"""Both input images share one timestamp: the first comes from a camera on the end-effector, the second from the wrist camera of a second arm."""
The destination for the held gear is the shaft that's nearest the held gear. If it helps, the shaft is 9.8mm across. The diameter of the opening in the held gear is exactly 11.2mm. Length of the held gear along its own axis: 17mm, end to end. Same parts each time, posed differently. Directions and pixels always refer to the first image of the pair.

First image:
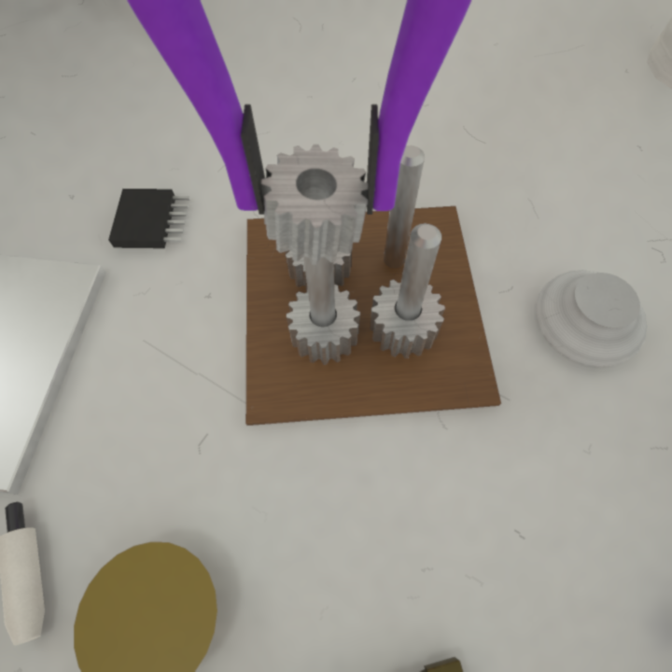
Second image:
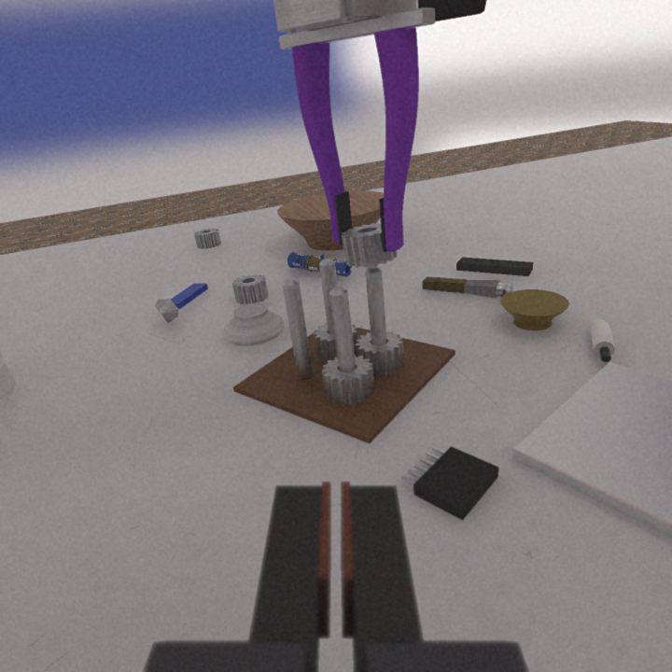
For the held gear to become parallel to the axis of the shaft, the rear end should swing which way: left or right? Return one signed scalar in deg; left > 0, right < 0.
+5.3

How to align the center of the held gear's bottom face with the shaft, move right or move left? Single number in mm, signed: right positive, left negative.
+1

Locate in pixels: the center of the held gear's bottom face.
(314, 223)

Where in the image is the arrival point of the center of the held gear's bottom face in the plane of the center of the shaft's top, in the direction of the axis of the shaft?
(314, 234)

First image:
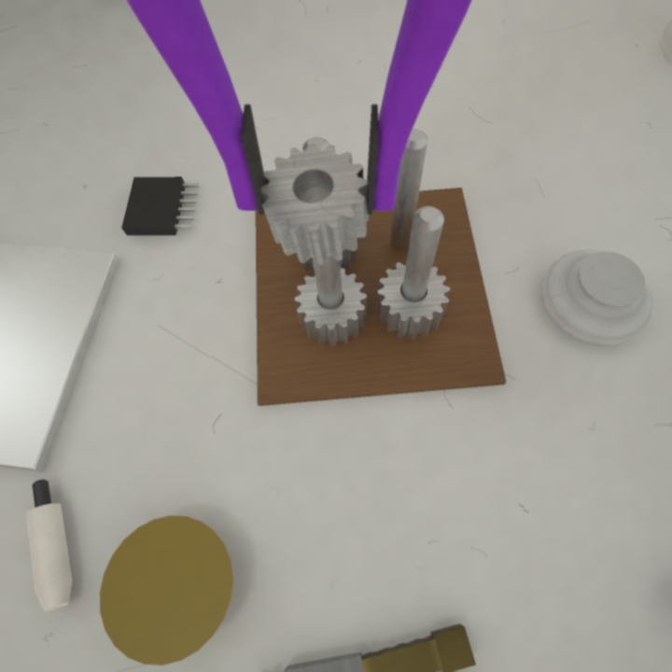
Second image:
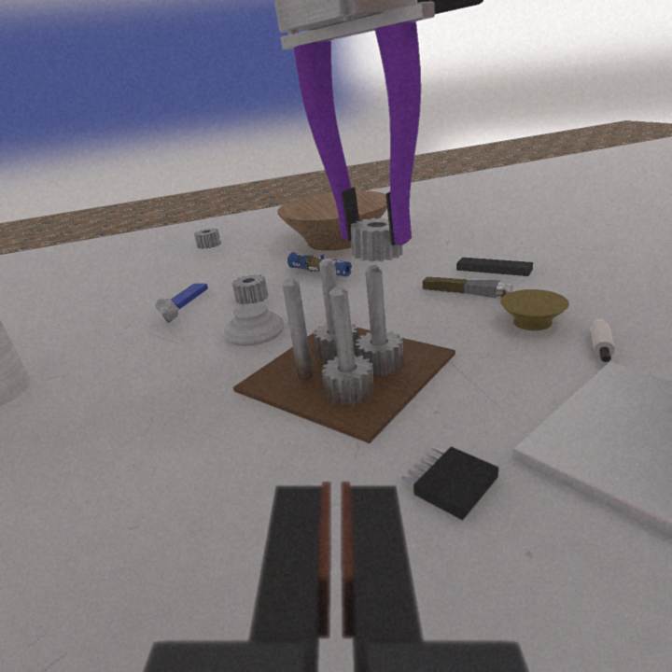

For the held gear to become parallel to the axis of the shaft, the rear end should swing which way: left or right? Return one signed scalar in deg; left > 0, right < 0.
-2.6

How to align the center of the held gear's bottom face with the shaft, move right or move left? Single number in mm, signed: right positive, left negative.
+1

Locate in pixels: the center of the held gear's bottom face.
(320, 222)

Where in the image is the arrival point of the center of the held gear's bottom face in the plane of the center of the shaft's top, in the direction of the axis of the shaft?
(321, 235)

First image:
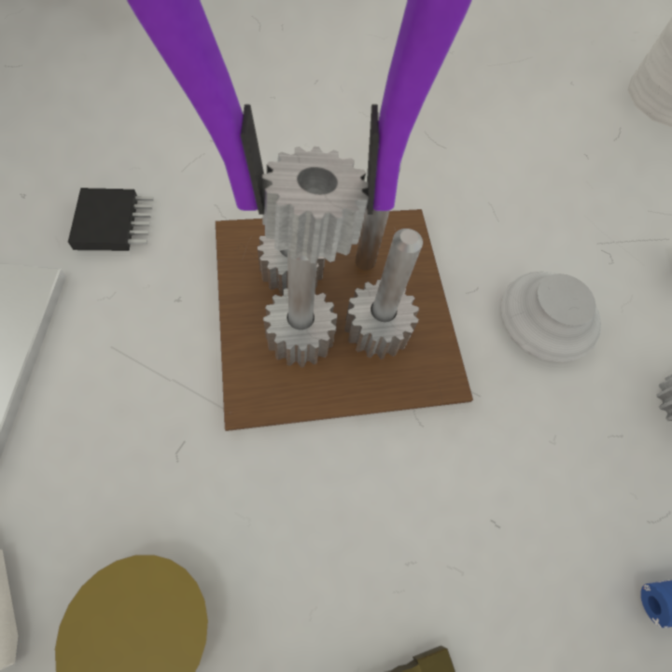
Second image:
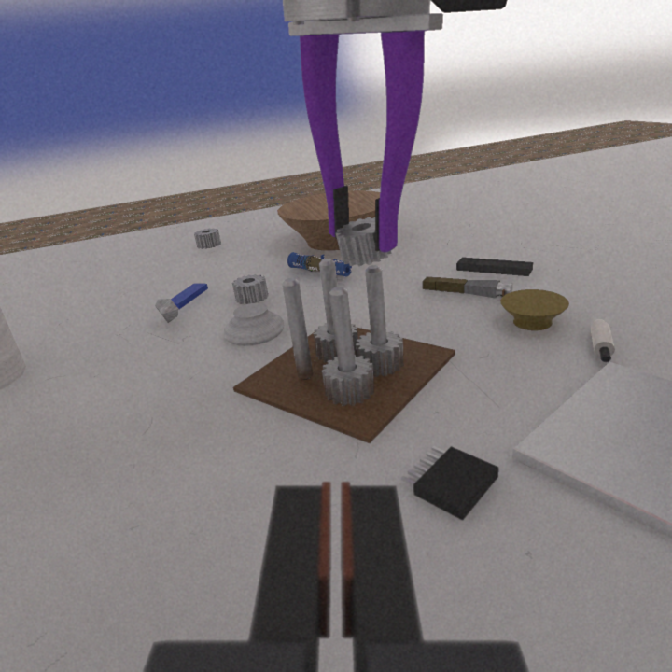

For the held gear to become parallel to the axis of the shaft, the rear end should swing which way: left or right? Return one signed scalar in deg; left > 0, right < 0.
+2.7

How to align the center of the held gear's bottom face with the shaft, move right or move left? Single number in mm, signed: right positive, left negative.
-3

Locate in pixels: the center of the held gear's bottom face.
(312, 225)

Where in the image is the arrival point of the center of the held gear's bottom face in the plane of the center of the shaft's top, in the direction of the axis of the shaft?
(311, 240)

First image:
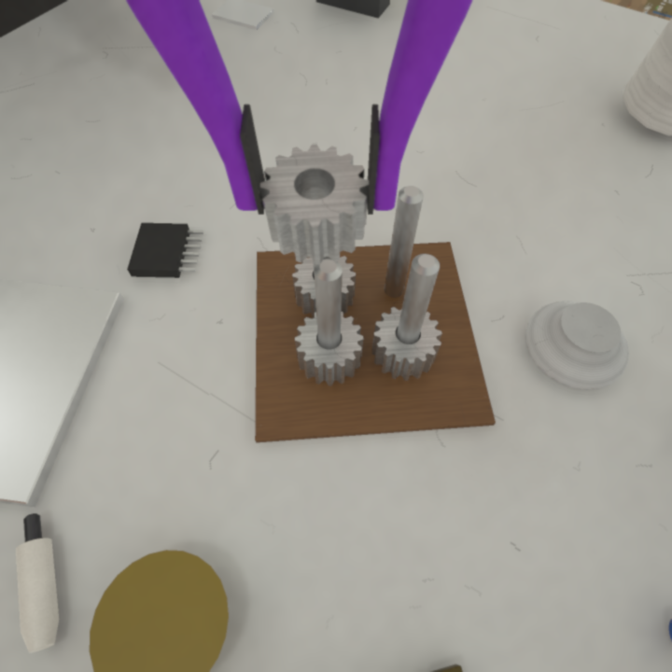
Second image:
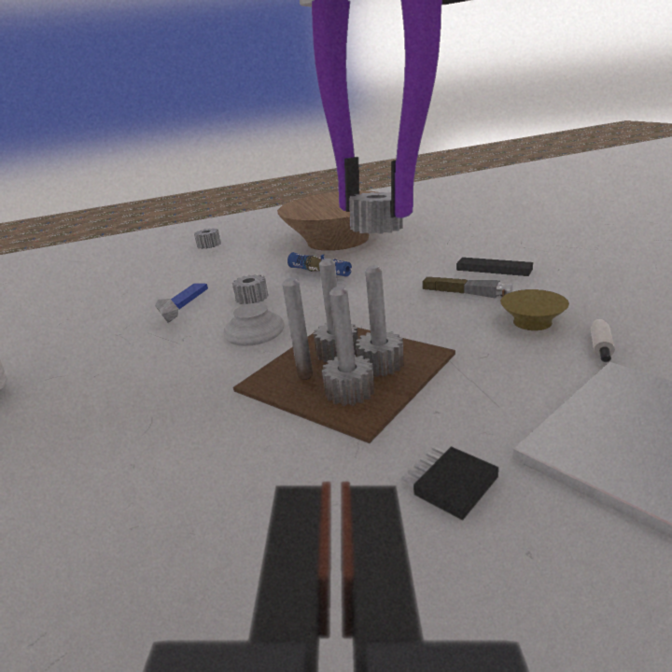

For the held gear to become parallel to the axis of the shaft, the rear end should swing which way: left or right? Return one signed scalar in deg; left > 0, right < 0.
-1.2

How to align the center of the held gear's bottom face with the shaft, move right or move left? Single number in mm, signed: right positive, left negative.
+3

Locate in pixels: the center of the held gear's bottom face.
(317, 223)

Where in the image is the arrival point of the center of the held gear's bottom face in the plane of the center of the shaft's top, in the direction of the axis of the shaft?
(319, 270)

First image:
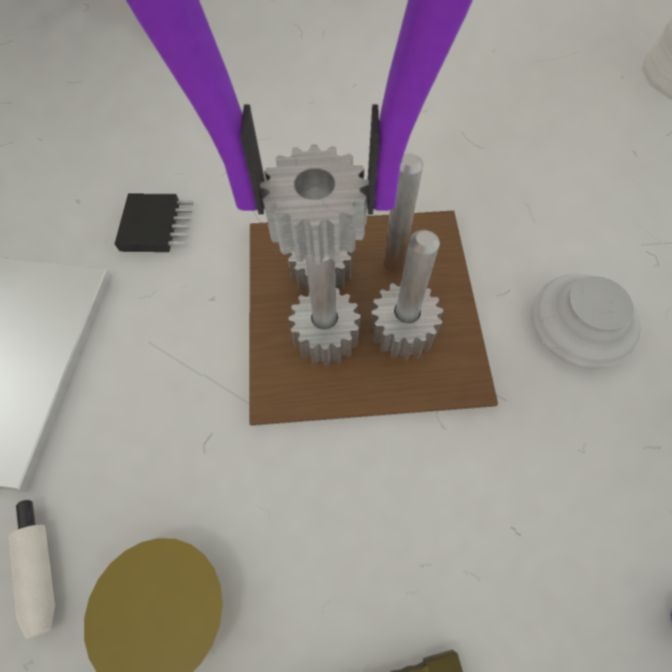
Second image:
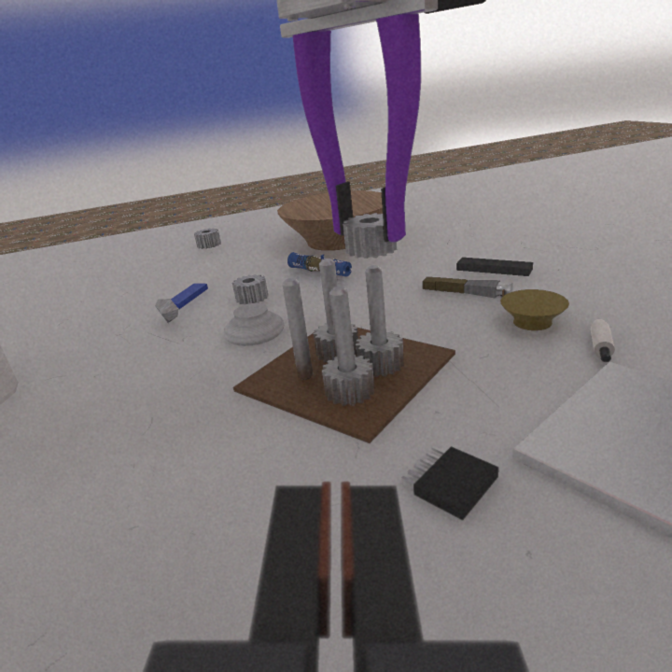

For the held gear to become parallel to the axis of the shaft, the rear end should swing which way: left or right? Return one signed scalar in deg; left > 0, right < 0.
-0.1

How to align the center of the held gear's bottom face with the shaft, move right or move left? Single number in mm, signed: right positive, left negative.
0

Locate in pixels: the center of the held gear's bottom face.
(317, 223)

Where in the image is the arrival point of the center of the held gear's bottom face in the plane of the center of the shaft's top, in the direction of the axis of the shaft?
(319, 244)
